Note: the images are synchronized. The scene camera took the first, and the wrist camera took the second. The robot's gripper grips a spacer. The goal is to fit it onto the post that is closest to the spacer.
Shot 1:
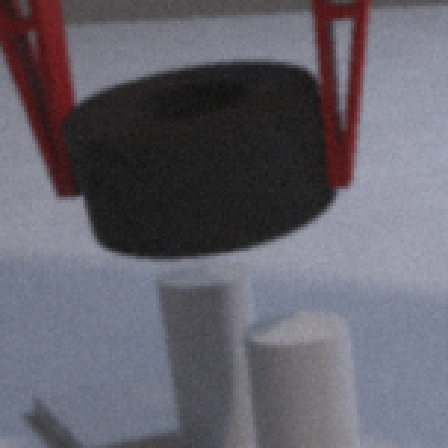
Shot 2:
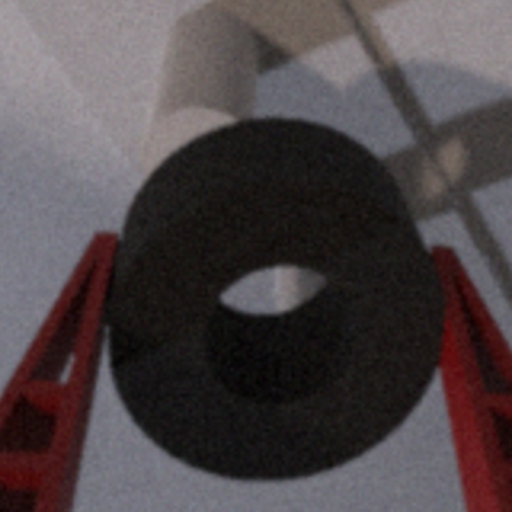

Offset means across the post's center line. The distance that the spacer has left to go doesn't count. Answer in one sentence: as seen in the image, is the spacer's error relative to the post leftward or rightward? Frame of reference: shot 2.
Its error is rightward.
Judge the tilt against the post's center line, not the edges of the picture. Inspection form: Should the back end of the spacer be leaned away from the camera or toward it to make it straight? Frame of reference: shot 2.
The back end should be leaned 9° away from the camera.
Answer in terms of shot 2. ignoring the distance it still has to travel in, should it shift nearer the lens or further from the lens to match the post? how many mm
nearer the lens, 1 mm
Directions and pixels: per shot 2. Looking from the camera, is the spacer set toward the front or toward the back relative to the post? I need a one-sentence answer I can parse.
It is set toward the back.
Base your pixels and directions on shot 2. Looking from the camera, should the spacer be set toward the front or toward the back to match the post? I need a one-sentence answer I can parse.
It should be set toward the front.
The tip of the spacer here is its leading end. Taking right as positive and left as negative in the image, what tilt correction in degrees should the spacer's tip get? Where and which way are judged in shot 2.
4°
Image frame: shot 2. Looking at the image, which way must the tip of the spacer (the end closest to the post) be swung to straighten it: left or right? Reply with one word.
right
